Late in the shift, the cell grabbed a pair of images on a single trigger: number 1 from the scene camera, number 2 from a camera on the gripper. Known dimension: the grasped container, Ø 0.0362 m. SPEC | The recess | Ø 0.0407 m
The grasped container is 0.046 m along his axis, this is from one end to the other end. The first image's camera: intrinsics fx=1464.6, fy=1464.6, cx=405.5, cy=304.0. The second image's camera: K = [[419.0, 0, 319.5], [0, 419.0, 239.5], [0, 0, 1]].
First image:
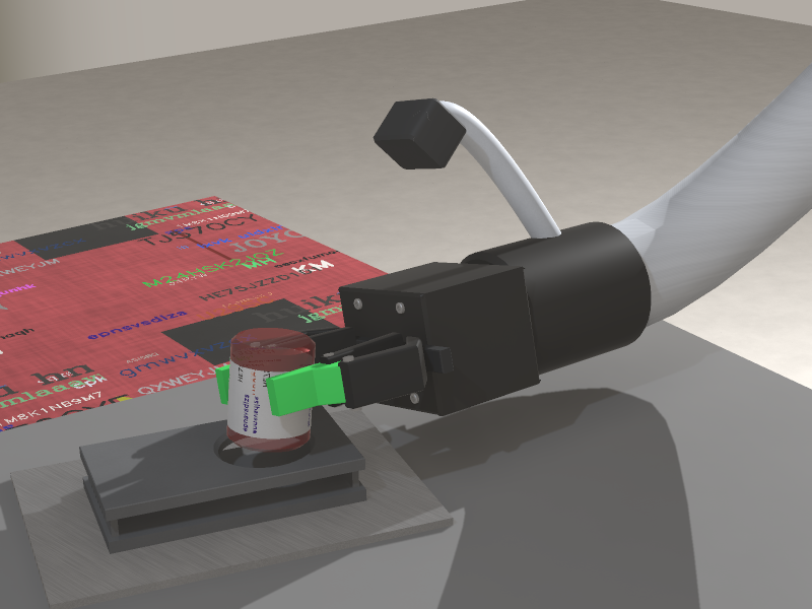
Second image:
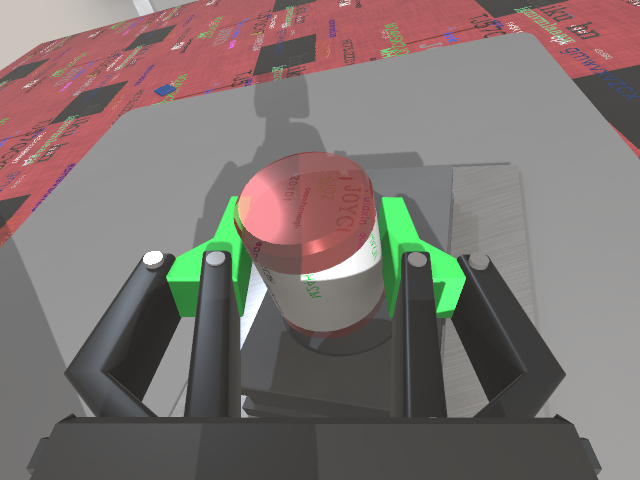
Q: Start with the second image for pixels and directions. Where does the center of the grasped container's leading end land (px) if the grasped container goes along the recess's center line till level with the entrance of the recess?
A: [334, 299]
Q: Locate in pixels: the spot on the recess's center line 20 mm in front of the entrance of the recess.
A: [333, 256]
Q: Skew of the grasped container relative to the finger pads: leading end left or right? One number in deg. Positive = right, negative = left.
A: 12
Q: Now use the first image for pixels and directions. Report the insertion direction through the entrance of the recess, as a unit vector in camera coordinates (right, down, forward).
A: [0.02, 0.93, 0.36]
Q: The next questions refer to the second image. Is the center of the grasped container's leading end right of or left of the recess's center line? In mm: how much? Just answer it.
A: 3.9 mm left
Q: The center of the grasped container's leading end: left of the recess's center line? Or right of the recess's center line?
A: Left
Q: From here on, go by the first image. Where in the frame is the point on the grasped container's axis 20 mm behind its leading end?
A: [270, 395]
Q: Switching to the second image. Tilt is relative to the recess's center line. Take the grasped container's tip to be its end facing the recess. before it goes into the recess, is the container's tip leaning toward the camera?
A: no
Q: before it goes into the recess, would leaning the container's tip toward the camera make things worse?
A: no
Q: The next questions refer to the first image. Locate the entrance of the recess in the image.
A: [264, 444]
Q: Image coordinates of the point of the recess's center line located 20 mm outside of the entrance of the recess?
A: [261, 402]
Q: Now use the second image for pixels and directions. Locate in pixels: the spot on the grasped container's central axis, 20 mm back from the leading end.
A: [320, 255]
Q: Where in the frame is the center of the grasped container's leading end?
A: [331, 291]
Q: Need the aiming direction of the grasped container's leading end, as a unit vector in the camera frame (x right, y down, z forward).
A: [0.19, 0.62, 0.76]
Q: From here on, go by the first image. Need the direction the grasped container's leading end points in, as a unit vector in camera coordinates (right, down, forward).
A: [-0.07, 0.96, 0.26]
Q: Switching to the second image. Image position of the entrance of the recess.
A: [345, 297]
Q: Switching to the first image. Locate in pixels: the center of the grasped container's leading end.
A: [268, 439]
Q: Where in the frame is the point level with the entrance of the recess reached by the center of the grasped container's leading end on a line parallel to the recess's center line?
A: [268, 447]
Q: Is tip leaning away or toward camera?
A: toward
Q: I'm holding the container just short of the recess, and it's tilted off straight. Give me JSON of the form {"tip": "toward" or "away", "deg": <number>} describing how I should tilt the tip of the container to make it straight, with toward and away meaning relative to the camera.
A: {"tip": "away", "deg": 6}
